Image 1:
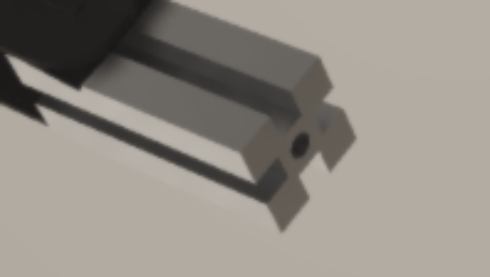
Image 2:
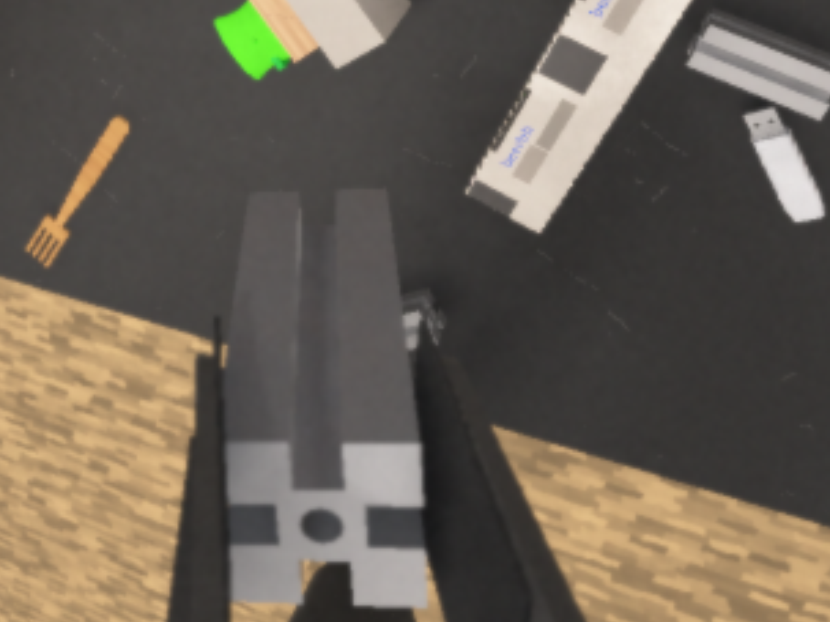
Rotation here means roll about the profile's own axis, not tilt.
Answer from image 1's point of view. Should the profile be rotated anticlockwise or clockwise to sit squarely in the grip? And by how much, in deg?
7° anticlockwise
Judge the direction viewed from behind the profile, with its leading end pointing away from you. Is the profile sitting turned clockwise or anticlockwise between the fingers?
anticlockwise
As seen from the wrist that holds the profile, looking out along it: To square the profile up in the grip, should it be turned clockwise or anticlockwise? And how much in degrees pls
7° clockwise
